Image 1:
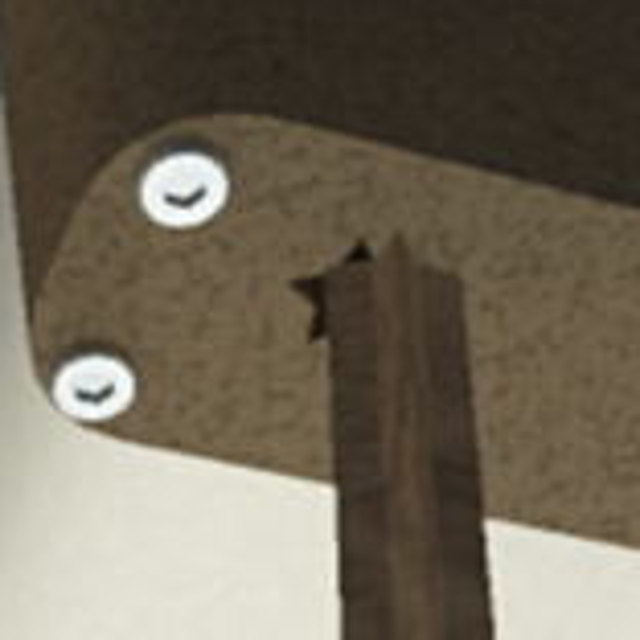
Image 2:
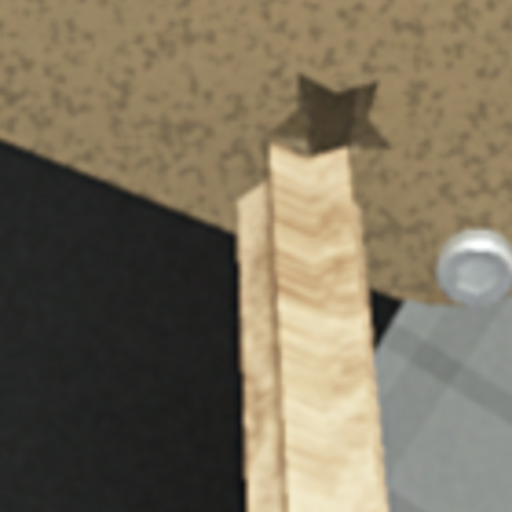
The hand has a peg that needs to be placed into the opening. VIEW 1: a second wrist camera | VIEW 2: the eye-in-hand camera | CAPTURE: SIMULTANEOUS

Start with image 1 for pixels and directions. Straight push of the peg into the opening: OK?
Not yet. Tilt the peg's back end 6.2° to the right and 4.4° further from the camera, pivoting on its tip. Move the peg 2.4 mm to the left and 2.8 mm further from the camera. Then slide it straight in.
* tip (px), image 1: x=390, y=288
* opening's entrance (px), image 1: x=354, y=296
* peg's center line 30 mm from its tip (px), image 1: x=411, y=602
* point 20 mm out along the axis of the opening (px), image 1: x=402, y=501
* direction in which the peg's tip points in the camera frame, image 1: [0.05, -0.72, 0.69]
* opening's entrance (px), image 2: x=331, y=124
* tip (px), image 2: x=301, y=189
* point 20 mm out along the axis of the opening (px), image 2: x=309, y=283
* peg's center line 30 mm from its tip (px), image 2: x=319, y=468
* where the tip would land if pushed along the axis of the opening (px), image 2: x=305, y=162
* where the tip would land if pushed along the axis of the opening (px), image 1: x=381, y=254
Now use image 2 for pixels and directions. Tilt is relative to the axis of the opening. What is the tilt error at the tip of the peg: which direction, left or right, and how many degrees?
Left, 7.2°
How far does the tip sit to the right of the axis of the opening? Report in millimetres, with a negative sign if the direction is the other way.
-1.5
